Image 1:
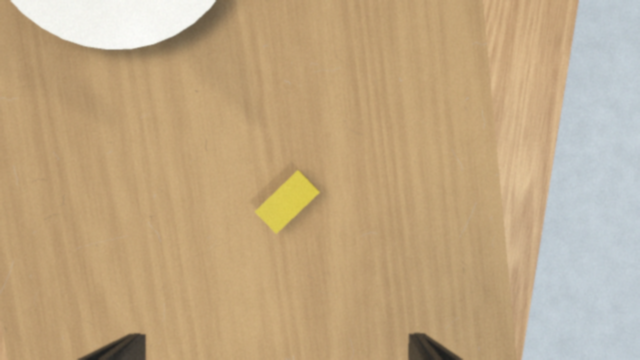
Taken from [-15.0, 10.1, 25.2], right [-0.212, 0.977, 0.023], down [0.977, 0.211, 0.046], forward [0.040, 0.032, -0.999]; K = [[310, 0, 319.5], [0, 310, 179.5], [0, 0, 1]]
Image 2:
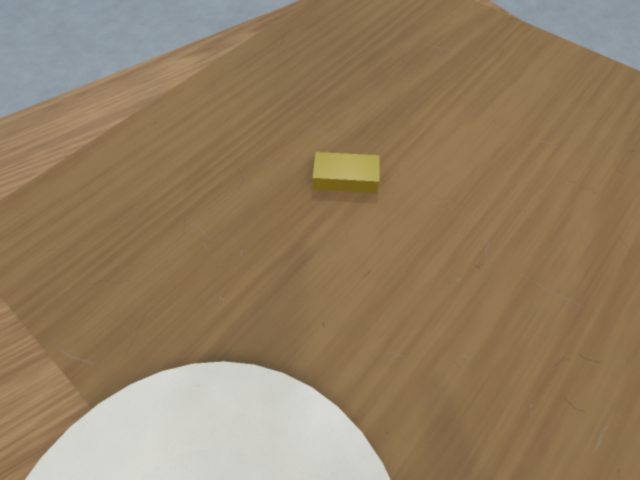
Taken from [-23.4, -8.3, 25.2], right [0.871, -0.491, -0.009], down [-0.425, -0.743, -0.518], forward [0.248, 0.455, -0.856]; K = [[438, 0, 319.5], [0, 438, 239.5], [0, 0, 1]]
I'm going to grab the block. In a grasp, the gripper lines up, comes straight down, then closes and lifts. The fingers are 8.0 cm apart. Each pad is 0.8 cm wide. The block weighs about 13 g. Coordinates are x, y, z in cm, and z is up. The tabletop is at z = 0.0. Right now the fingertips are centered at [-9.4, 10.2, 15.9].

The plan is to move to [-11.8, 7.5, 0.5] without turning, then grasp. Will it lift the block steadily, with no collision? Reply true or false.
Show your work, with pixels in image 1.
Open fingertips: [222, 198] and [322, 199]
Their height above the table: 0.5 cm
Way in: clear.
The fingers overlap it by 0.9 cm from their tips.
Width at the pads: 3.1 cm
Once gripped, the pads press on it about 10° from head-on.
Weight: about 13 g
Center of mass: [287, 201], 0.3 cm horizontally from the middle of where it's gripped
The pads can hold that.
Answer: true
